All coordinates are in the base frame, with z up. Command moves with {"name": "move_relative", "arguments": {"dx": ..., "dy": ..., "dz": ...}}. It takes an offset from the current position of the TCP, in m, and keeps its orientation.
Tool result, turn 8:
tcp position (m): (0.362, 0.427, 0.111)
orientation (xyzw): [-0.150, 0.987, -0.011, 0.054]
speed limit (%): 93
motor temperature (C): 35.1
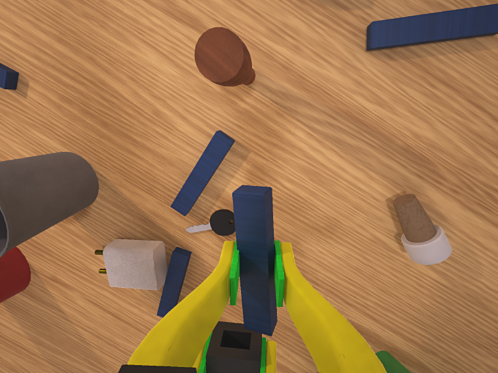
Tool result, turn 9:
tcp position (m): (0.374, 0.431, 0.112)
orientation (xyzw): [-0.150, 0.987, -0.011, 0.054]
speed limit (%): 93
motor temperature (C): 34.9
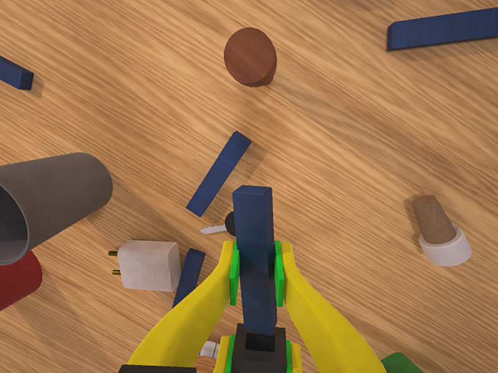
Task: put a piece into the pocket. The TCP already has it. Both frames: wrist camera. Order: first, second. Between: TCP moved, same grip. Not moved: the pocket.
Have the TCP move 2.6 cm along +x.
{"name": "move_relative", "arguments": {"dx": 0.026, "dy": 0.000, "dz": 0.000}}
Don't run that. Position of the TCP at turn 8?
(0.362, 0.427, 0.111)
